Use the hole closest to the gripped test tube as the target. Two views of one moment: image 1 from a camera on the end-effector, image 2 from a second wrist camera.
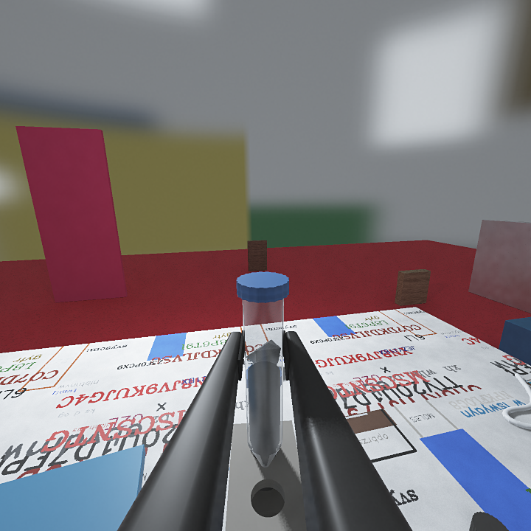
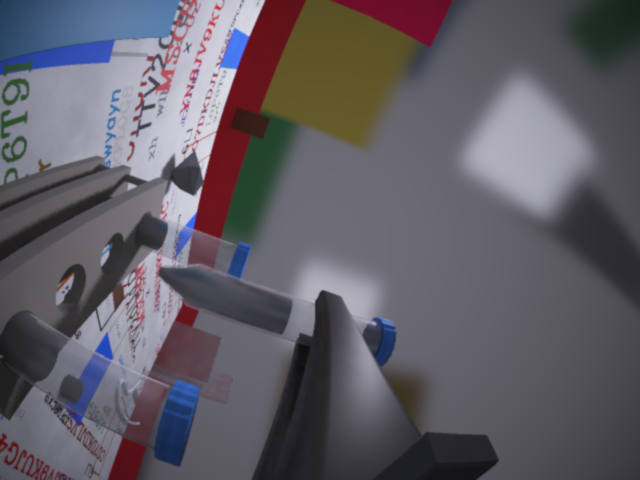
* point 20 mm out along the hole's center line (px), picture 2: [145, 268]
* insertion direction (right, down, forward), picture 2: [-0.92, -0.33, -0.19]
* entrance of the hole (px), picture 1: [267, 496]
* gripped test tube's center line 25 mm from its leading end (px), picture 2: [206, 289]
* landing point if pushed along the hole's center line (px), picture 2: [113, 251]
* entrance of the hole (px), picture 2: [112, 253]
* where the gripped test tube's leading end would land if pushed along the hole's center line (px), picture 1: [265, 496]
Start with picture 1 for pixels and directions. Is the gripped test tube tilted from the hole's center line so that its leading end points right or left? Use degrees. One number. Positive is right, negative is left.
0
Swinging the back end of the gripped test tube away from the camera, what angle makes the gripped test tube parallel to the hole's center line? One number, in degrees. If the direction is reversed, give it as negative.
1
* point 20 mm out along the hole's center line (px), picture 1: [267, 472]
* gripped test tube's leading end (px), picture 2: [158, 270]
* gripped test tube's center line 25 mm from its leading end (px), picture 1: [264, 430]
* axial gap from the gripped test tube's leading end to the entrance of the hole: 27.1 mm
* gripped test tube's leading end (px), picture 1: [265, 463]
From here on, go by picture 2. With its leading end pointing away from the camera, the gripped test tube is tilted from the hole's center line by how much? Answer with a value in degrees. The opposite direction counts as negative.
0
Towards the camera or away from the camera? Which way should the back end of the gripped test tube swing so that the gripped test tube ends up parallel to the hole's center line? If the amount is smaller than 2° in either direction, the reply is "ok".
ok
